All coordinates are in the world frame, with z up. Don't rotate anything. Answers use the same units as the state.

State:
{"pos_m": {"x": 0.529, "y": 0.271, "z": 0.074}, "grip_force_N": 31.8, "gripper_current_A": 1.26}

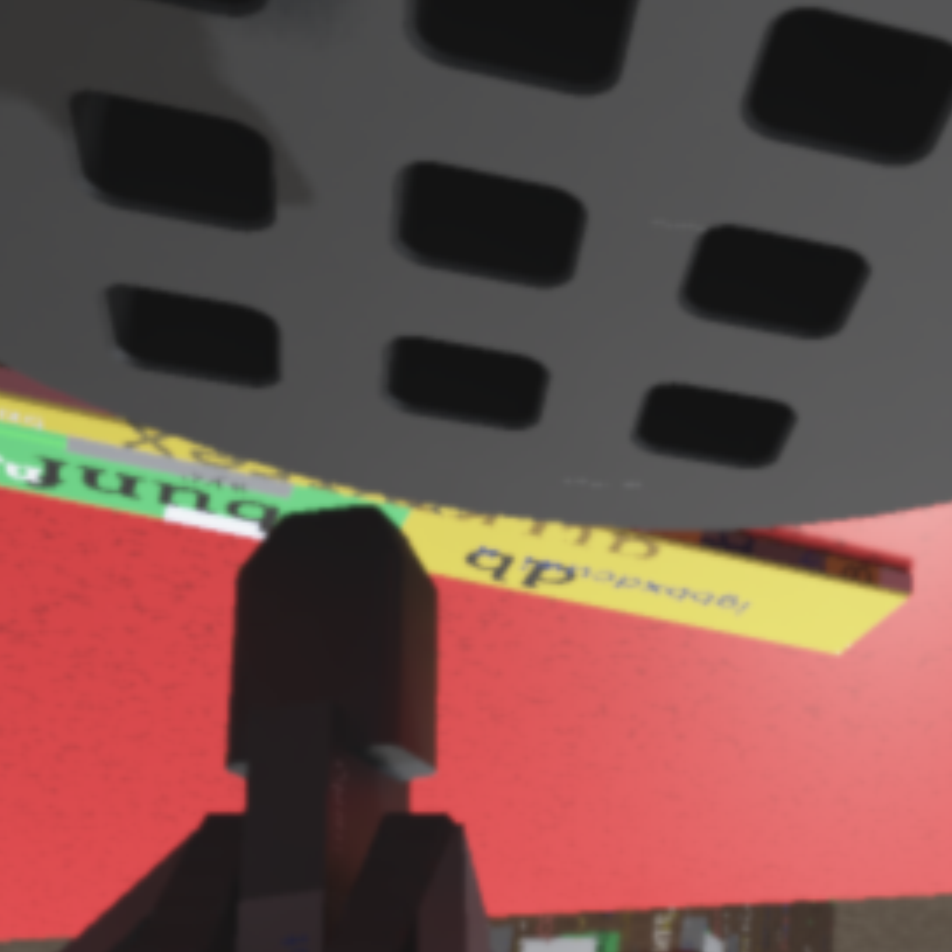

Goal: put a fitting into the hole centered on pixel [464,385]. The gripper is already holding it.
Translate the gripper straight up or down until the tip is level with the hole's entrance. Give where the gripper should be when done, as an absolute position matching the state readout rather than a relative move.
{"x": 0.529, "y": 0.271, "z": 0.048}
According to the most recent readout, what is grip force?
31.8 N
